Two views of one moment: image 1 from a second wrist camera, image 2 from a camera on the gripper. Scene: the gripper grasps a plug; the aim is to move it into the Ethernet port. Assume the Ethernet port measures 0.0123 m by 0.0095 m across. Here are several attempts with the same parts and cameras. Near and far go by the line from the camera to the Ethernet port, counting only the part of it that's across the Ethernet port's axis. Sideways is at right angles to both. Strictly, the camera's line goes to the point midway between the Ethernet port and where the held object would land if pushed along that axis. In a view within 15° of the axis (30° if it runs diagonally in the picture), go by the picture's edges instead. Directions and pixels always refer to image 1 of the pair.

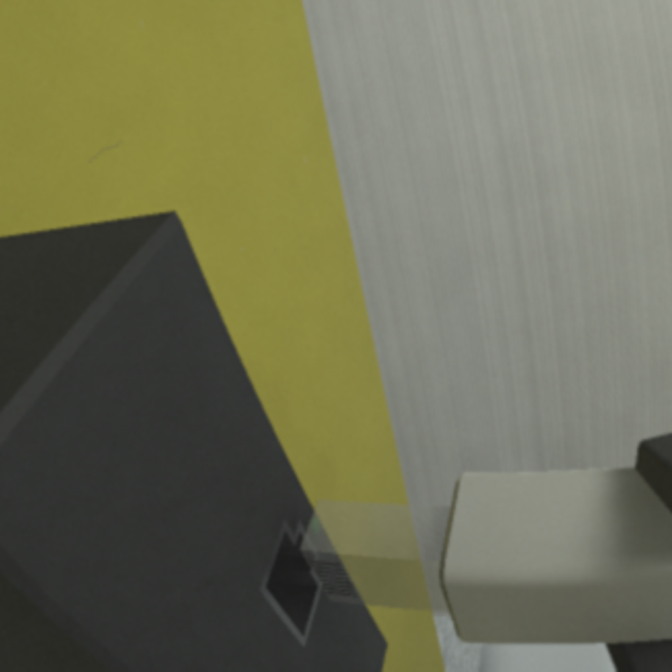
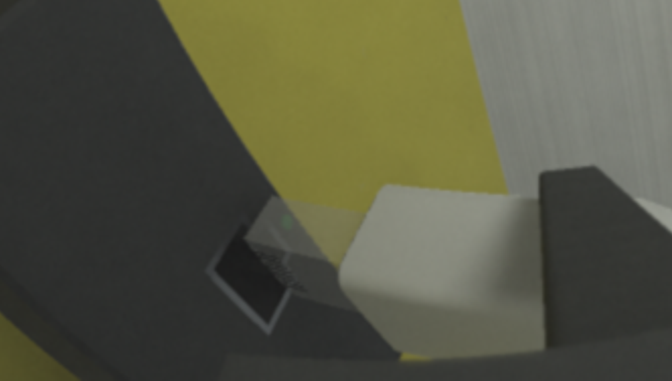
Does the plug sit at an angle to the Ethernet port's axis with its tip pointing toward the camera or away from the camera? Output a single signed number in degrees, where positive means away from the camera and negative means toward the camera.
1
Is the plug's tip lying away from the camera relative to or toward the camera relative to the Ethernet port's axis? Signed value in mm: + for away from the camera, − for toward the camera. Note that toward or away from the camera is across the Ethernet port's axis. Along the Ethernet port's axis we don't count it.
1
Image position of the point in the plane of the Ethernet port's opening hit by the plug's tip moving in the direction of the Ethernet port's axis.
(298, 550)
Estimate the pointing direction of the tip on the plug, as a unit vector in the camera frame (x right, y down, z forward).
[-0.94, 0.11, 0.33]

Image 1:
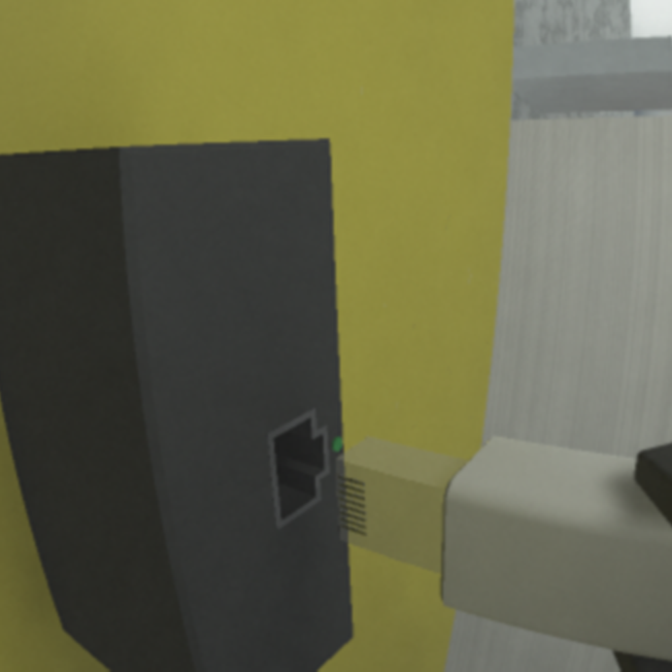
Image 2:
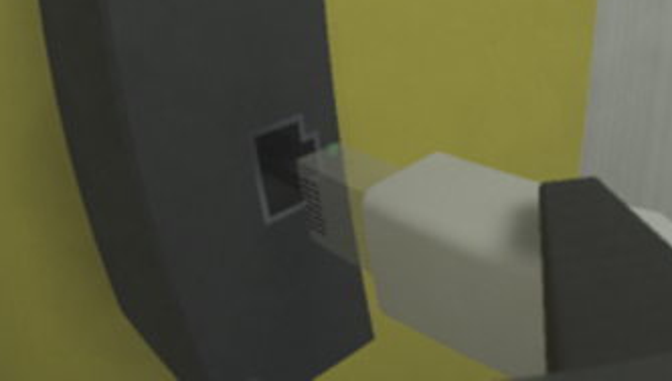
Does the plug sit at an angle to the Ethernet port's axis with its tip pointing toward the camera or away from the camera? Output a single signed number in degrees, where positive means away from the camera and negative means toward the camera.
0
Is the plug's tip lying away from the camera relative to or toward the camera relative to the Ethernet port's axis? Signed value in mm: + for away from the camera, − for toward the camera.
0
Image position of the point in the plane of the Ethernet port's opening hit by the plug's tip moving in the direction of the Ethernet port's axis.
(295, 469)
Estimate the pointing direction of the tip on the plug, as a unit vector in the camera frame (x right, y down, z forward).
[-0.82, 0.00, 0.57]

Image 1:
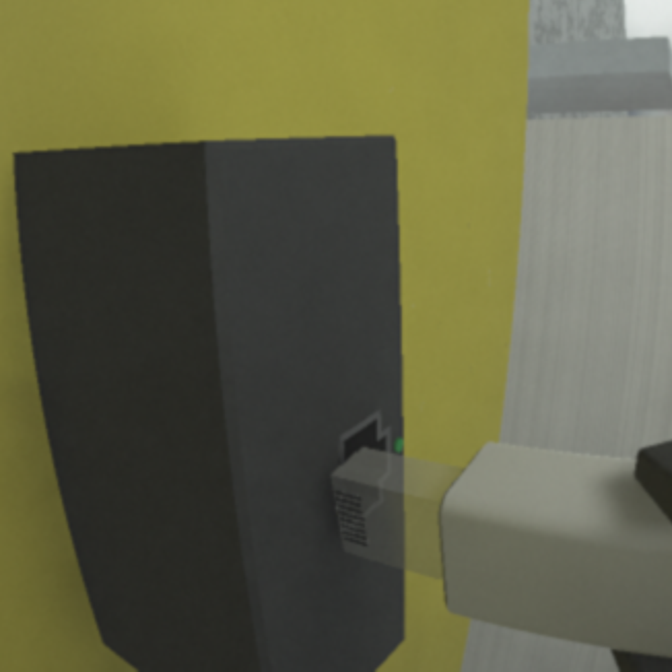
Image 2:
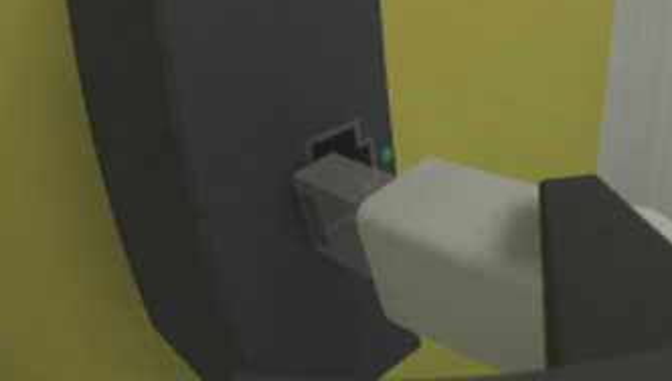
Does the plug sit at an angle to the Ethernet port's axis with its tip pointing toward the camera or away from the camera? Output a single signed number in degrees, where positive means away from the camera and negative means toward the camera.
1
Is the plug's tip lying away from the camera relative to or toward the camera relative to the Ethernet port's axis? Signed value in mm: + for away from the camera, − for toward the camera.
-2
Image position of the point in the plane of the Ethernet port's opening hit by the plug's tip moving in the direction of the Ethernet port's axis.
(343, 496)
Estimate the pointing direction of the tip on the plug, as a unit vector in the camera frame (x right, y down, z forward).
[-0.83, 0.04, 0.56]
